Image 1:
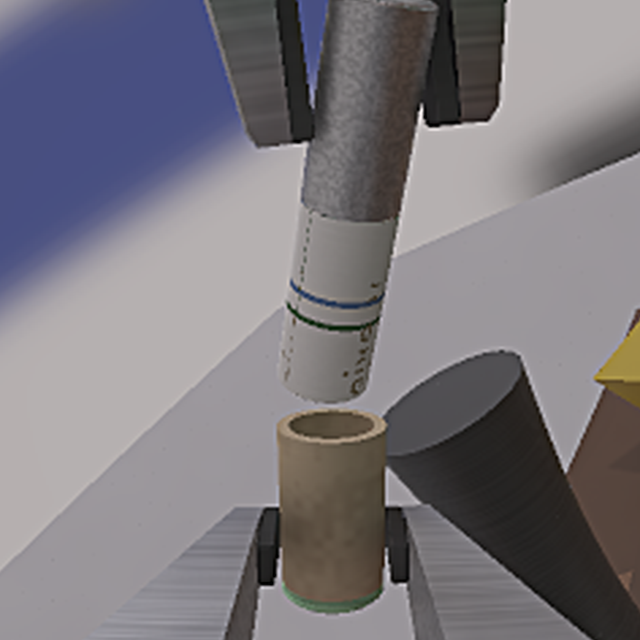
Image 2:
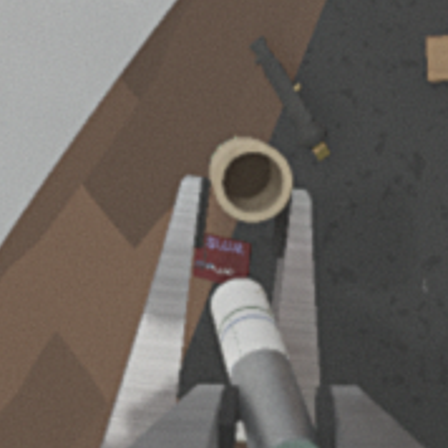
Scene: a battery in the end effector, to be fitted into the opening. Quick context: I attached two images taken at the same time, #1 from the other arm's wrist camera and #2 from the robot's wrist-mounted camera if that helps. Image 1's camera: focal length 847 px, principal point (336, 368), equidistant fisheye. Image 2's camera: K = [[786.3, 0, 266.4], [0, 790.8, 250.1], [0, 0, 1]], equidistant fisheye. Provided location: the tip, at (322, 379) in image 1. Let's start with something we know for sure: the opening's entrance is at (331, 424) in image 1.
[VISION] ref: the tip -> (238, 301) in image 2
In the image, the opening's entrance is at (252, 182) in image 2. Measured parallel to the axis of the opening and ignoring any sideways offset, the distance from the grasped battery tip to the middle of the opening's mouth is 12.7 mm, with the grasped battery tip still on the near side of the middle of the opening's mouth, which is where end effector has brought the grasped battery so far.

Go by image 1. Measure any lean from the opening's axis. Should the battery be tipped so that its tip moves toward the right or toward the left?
Its tip should move toward the right.
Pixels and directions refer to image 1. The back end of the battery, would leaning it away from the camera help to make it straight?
Yes
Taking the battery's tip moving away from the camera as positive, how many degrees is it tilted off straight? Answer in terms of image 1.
18°
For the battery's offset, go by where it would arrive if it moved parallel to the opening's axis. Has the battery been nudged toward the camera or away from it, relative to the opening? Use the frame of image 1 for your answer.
Toward it
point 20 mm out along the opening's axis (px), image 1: (329, 287)
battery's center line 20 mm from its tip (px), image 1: (347, 221)
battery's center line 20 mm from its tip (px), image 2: (258, 365)
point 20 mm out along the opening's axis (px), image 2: (262, 193)
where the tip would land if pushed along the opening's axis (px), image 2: (234, 286)
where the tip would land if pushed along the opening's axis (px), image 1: (323, 481)
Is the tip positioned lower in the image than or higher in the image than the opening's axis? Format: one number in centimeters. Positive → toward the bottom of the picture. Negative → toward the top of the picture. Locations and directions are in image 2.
2.13
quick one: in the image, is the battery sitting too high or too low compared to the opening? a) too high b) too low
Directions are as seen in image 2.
b
